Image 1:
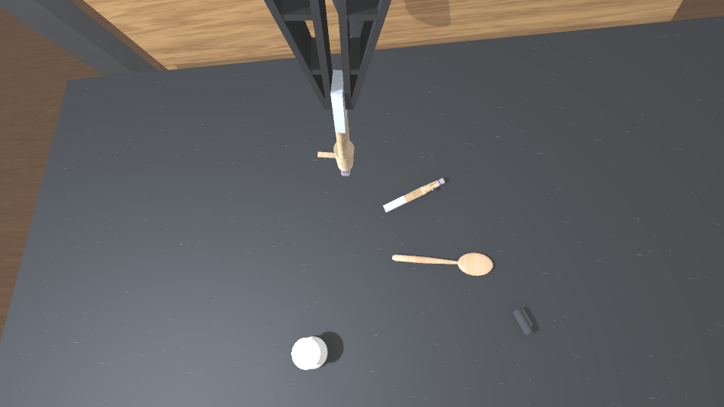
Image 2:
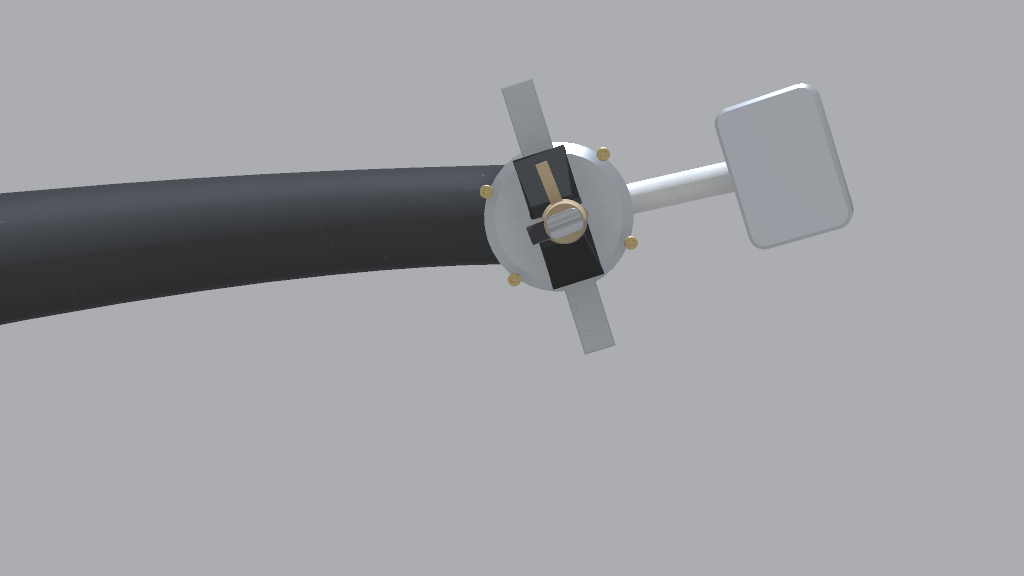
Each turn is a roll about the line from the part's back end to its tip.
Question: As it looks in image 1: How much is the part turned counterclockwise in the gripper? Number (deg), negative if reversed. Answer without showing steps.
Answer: -4
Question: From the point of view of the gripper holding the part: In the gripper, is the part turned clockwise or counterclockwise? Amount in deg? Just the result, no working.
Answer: clockwise, 4°
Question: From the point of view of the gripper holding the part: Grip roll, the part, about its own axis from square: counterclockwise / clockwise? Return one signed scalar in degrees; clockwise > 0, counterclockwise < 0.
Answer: 4
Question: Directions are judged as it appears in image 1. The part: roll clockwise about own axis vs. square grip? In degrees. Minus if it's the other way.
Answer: 4
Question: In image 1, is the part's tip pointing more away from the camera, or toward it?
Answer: away
